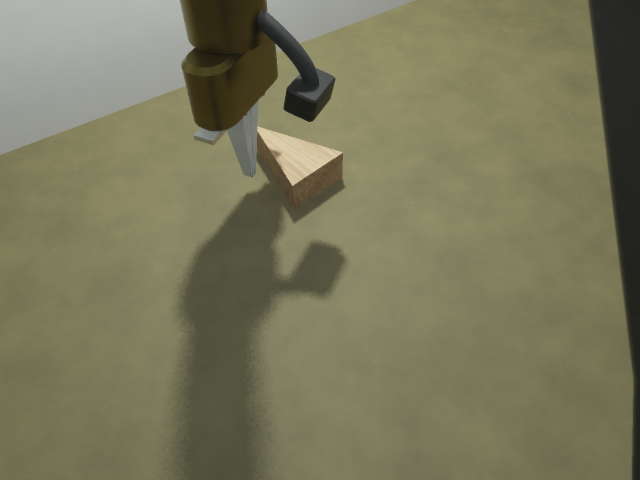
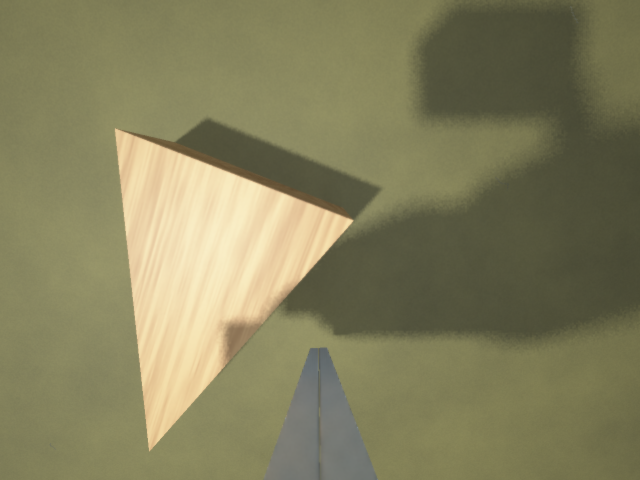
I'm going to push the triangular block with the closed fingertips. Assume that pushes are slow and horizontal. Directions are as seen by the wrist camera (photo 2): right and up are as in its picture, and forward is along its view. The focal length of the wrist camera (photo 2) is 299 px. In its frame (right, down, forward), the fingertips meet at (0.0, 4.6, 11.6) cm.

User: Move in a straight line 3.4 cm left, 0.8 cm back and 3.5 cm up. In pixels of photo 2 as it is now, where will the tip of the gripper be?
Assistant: (225, 272)

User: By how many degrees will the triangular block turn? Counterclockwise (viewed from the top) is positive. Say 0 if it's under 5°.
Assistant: 0
